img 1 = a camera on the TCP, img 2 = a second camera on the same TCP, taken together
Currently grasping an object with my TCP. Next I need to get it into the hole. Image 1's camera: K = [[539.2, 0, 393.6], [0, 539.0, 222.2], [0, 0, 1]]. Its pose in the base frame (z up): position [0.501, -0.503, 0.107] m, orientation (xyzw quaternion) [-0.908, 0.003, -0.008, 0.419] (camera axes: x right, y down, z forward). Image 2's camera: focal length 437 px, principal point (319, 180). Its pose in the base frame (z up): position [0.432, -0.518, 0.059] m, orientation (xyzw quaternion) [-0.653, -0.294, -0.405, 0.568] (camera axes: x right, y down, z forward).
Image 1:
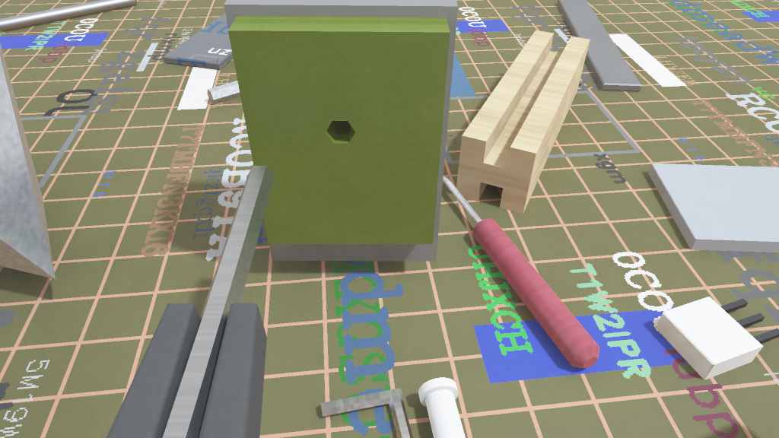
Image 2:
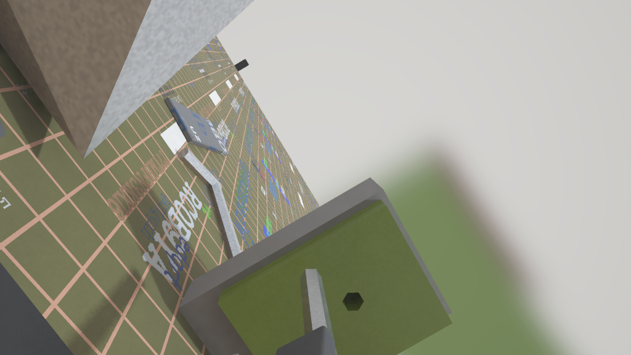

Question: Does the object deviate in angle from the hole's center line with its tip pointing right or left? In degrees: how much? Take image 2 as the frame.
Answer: 0°

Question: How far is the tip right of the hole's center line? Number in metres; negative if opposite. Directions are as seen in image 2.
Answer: -0.0096

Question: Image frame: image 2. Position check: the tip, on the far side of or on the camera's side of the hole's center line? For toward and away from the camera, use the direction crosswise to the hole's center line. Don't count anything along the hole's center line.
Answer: camera's side

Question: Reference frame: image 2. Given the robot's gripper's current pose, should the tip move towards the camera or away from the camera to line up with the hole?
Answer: away

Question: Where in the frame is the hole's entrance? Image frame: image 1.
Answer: (340, 132)

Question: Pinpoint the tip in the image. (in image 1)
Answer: (261, 174)

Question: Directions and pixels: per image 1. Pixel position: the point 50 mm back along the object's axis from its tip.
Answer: (198, 382)

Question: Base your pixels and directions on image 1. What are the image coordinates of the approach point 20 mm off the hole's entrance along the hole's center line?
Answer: (333, 187)

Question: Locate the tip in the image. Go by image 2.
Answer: (310, 277)

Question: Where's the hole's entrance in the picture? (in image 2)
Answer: (352, 301)

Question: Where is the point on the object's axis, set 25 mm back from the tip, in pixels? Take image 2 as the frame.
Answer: (317, 325)

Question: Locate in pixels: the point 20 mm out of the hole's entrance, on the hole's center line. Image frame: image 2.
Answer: (365, 339)

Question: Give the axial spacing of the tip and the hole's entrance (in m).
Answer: 0.0085 m

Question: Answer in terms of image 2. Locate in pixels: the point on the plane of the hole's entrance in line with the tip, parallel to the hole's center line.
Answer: (309, 265)

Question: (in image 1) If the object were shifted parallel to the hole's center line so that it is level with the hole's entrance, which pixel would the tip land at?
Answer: (268, 152)

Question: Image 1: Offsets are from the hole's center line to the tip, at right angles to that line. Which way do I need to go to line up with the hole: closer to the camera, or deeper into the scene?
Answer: Closer to the camera.

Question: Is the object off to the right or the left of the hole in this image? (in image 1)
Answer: The left

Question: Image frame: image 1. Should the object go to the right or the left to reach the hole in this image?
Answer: The right
